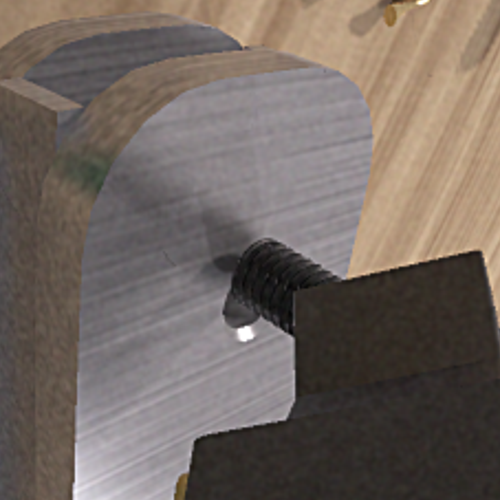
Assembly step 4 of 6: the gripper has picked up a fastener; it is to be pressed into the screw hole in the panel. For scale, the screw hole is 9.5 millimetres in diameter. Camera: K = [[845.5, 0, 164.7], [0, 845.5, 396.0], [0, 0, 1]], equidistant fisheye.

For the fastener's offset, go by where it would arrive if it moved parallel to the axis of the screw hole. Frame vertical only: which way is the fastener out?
Toward the top

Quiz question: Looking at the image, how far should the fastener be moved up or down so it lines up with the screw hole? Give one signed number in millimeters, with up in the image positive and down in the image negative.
-2.3 mm

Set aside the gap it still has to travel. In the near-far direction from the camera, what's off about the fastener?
It's too near the camera.

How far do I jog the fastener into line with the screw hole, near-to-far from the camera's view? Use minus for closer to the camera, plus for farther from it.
+6.1 mm
